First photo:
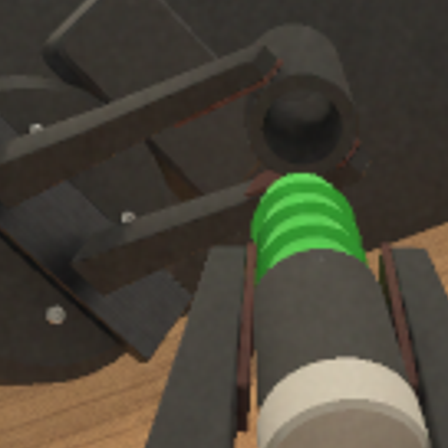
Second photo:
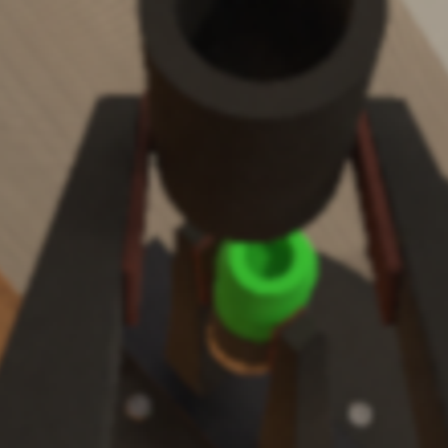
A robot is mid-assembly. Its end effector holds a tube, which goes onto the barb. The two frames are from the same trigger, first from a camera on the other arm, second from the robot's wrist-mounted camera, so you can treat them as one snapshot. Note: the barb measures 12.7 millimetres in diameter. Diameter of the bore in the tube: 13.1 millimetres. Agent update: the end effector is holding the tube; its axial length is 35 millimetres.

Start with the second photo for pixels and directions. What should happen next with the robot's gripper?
Move the tube 4 mm right and 1 mm down in the image. Then slide it straight on.
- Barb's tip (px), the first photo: [300, 208]
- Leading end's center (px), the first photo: [302, 127]
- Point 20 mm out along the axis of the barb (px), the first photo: [290, 155]
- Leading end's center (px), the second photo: [250, 153]
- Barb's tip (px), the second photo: [269, 255]
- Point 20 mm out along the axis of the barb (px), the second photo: [279, 214]
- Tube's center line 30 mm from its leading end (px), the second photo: [261, 26]
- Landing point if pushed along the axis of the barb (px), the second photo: [237, 249]
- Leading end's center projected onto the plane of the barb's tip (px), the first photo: [324, 225]
